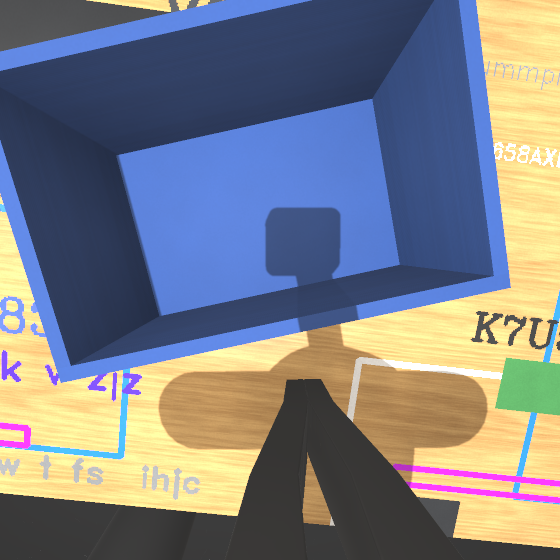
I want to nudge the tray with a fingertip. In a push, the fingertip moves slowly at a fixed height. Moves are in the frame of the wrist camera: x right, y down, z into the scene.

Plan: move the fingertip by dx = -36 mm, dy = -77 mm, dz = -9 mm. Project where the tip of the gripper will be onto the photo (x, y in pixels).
[223, 239]

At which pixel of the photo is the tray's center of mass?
[258, 204]

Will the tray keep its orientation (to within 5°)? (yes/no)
no
